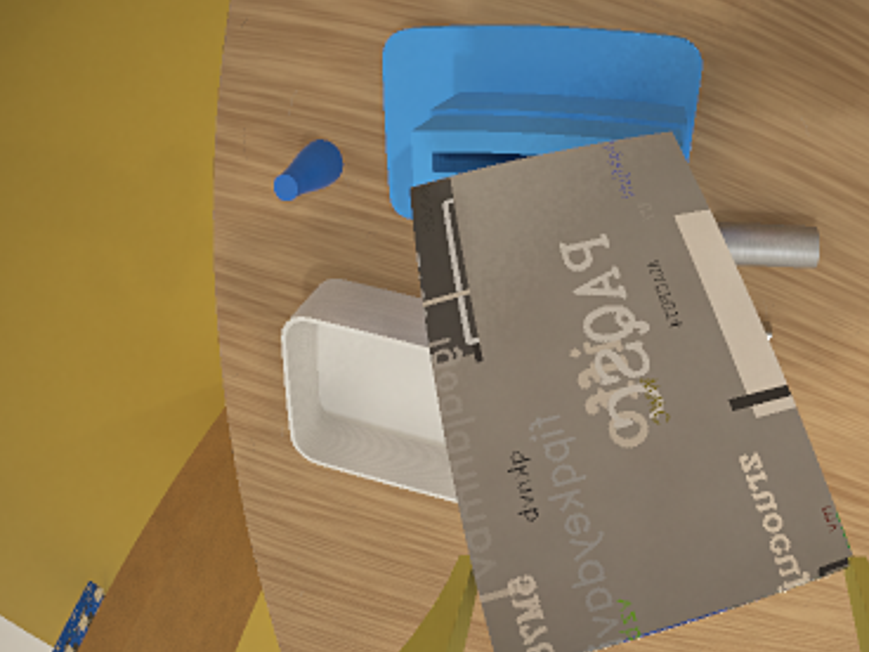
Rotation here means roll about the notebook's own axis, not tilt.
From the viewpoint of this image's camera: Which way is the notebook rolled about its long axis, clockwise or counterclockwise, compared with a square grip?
Clockwise
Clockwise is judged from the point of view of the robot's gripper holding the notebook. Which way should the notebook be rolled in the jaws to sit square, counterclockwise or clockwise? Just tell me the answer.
Counterclockwise
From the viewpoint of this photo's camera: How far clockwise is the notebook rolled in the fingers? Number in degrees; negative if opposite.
5
